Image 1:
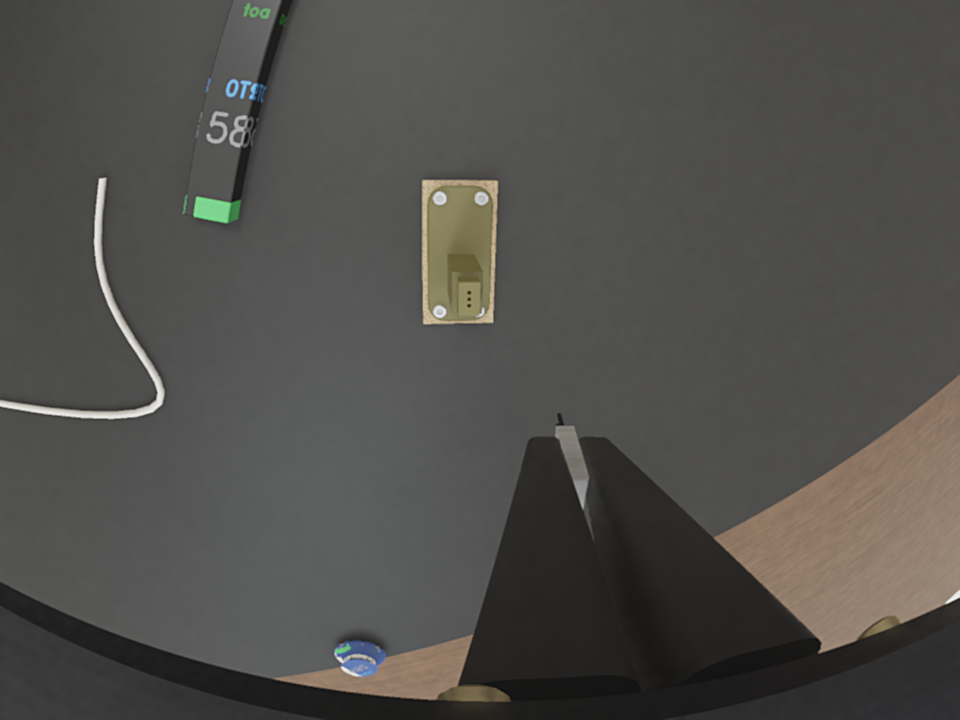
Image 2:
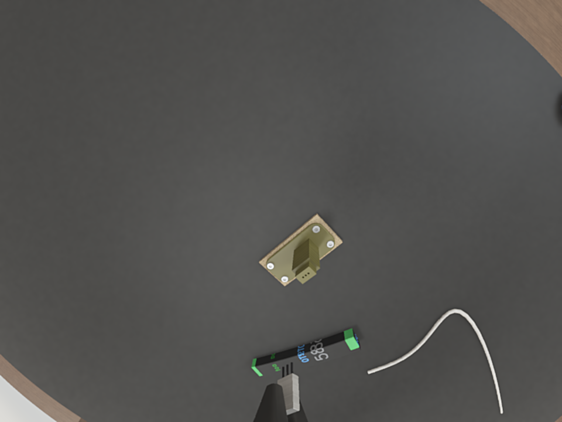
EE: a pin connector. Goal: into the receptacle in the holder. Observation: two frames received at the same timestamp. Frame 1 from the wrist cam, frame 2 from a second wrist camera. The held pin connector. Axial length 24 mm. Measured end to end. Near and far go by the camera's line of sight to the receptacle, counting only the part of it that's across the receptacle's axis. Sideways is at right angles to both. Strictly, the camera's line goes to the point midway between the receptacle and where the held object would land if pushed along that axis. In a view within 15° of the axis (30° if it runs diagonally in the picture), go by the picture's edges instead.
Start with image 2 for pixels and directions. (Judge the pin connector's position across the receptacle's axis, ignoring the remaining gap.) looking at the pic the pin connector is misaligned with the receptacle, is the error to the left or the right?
to the left
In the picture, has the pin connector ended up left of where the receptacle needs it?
Yes
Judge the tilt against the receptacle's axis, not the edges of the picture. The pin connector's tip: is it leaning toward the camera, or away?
toward
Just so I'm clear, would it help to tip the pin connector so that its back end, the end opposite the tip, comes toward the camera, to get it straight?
Yes
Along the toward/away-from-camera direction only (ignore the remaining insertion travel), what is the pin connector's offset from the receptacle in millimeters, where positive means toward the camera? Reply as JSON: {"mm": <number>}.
{"mm": 7.8}
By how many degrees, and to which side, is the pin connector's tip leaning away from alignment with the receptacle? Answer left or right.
5 degrees, left
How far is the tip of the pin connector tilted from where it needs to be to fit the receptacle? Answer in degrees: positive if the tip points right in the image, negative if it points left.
-5°
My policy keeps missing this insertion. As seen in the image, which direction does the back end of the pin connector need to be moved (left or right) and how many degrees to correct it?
Left, 5 degrees
